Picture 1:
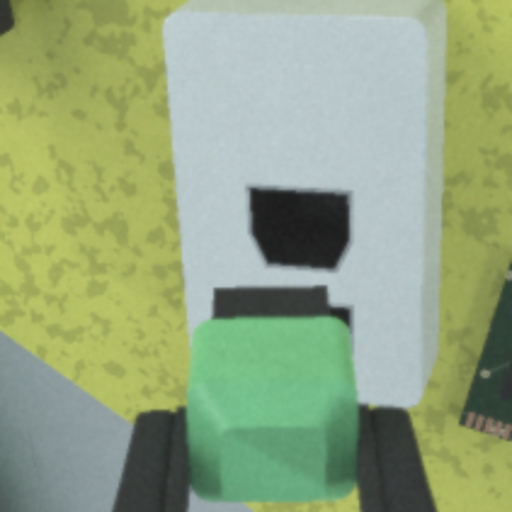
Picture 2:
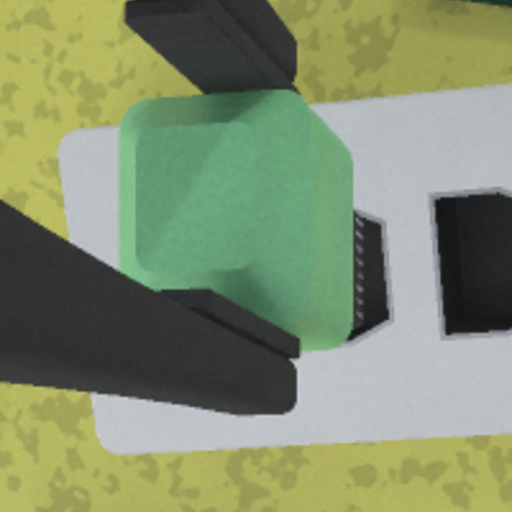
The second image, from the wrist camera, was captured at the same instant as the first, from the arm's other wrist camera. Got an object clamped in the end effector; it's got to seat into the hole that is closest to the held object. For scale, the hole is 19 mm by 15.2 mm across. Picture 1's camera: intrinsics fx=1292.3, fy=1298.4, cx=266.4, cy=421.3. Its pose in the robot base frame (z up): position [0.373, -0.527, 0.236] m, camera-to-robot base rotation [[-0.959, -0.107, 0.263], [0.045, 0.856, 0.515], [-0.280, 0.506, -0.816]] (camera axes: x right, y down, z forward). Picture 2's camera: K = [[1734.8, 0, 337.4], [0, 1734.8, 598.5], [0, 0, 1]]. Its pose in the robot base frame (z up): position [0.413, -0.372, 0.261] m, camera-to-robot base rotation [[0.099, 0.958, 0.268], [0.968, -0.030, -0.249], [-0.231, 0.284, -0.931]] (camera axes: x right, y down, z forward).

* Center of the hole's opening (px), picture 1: [299, 229]
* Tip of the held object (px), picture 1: [271, 326]
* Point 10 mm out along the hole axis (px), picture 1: [285, 250]
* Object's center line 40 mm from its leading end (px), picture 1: [273, 456]
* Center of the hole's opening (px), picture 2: [333, 275]
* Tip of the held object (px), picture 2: [304, 274]
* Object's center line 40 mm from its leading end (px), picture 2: [202, 203]
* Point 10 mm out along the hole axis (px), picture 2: [316, 283]
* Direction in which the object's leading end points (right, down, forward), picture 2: [0.24, 0.00, 0.97]
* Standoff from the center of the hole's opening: 31 mm
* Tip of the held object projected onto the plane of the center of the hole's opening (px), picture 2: [359, 249]
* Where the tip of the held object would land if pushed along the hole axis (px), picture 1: [317, 251]
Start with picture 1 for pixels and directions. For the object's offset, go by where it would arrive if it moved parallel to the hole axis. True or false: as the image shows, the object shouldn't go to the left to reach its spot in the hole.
False
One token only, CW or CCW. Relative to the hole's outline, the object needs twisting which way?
CCW
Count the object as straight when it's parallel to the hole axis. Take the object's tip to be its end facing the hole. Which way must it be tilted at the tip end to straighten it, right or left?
right
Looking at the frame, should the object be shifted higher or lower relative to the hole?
Higher
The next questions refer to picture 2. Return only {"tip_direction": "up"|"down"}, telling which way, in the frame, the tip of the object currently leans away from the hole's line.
{"tip_direction": "down"}
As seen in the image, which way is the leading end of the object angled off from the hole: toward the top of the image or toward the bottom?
bottom
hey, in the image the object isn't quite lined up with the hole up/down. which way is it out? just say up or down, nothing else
up
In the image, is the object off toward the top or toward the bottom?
Top
